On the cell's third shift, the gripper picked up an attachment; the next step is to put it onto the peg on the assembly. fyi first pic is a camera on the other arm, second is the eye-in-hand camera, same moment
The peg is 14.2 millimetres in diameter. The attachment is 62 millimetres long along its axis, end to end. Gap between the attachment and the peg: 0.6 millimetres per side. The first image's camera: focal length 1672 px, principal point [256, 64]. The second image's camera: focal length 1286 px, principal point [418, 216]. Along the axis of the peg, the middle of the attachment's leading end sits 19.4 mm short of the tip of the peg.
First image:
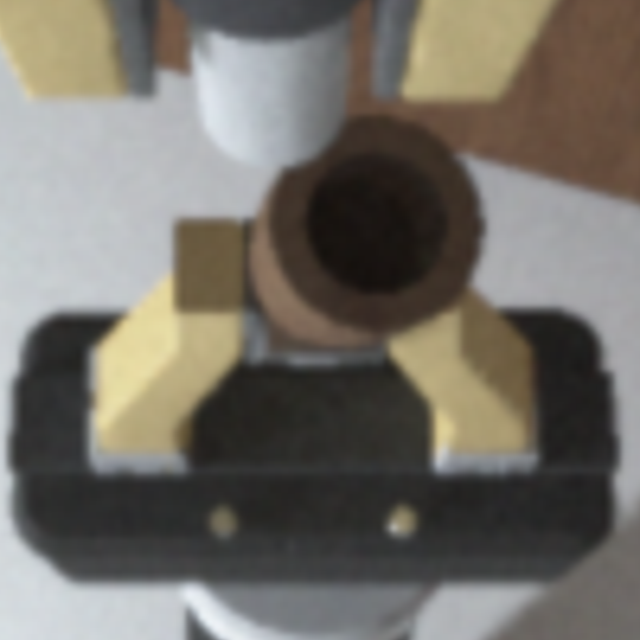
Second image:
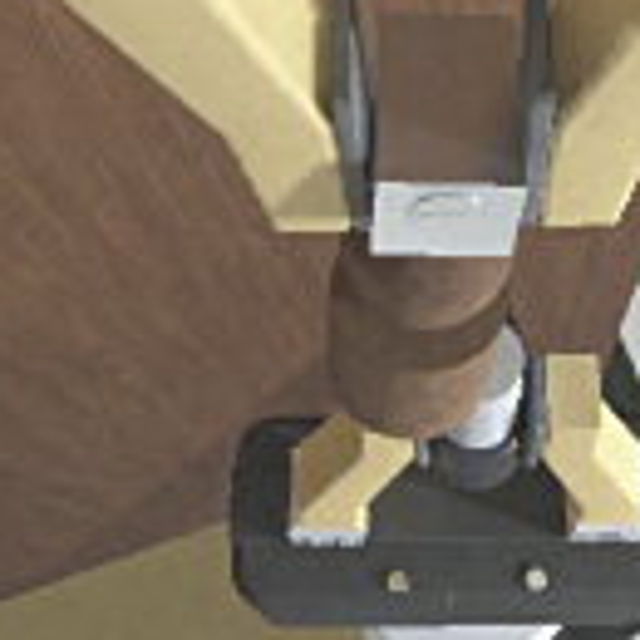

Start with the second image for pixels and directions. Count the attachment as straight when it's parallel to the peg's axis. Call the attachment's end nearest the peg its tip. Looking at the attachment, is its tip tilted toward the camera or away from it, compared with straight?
toward
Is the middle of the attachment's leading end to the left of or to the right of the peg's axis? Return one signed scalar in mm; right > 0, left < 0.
-10.7
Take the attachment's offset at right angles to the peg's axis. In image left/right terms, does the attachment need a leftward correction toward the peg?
No
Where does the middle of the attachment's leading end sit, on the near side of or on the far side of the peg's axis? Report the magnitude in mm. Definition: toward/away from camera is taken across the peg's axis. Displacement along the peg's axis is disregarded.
6.3 mm to the near side
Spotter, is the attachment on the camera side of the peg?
Yes
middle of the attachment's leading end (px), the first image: [376, 222]
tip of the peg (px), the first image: [273, 98]
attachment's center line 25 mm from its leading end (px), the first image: [345, 250]
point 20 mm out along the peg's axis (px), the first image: [276, 168]
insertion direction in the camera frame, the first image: [-0.02, -0.40, -0.92]
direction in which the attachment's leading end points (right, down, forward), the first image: [0.08, -0.23, -0.97]
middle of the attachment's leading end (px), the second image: [408, 364]
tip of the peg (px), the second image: [479, 358]
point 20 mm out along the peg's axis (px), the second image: [481, 319]
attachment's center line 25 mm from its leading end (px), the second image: [421, 277]
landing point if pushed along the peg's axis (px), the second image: [412, 399]
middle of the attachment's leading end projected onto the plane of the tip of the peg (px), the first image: [385, 160]
